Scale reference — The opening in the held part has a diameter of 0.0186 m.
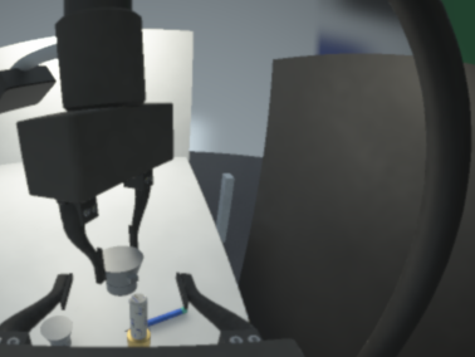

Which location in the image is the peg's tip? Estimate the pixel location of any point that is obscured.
[138, 298]
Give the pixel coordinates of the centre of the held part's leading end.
[121, 286]
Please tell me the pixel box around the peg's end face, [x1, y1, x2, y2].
[131, 293, 145, 303]
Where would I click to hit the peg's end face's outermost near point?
[138, 303]
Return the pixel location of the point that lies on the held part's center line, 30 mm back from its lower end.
[119, 259]
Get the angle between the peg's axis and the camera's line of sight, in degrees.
49 deg
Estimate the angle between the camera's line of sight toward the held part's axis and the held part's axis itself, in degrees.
53 deg
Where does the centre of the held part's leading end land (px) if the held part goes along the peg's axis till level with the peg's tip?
[122, 295]
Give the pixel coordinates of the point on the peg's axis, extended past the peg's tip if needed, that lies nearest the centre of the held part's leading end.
[138, 289]
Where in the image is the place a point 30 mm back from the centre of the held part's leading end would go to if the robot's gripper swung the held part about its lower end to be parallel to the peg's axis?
[120, 260]
